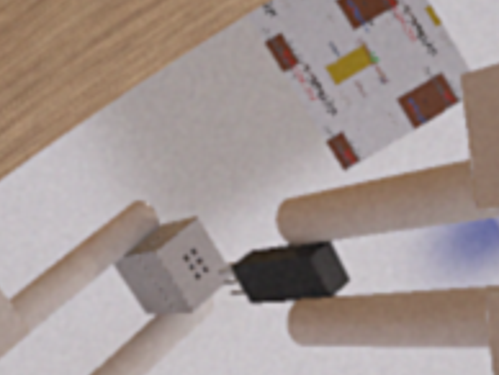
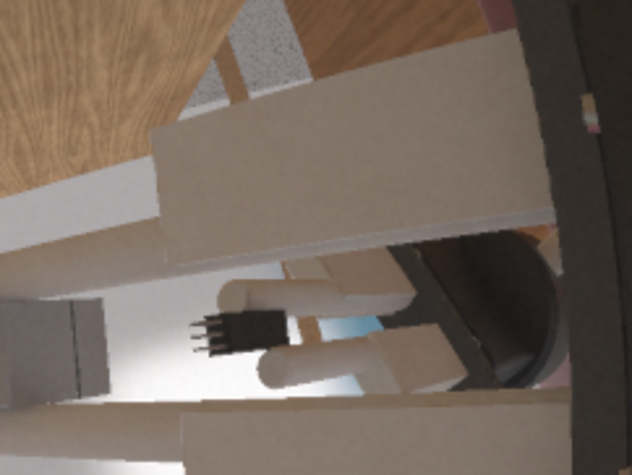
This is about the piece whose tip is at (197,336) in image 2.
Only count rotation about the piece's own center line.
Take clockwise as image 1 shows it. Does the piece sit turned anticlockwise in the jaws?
yes
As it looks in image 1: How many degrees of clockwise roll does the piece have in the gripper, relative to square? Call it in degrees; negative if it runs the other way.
-28
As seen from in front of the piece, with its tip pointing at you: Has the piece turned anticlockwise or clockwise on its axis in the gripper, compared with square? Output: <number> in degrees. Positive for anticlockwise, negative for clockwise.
-28
